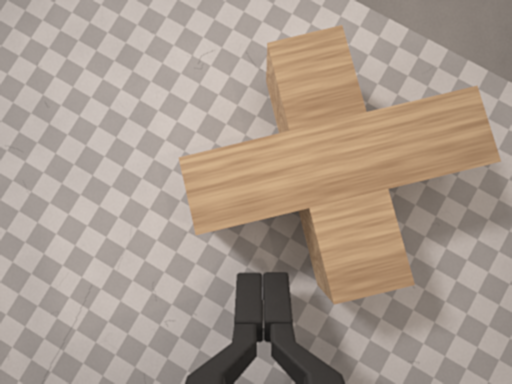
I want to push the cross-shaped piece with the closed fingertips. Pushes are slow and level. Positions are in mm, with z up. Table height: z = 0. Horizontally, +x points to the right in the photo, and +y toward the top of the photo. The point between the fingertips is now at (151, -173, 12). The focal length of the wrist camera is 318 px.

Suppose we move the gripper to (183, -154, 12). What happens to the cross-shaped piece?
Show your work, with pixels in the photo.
The push goes from (262, 283) to (344, 233).
In the photo, it goes mostly right.
The center of mass is at (328, 167).
The push's line passes below the center of mass.
Pushing right, below the center of mass, turns it counterclockwise.
Answer: It slides, and turns counterclockwise by about 25° (seen from above).

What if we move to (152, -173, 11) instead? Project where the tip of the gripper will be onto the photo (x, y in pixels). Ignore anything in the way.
(266, 282)
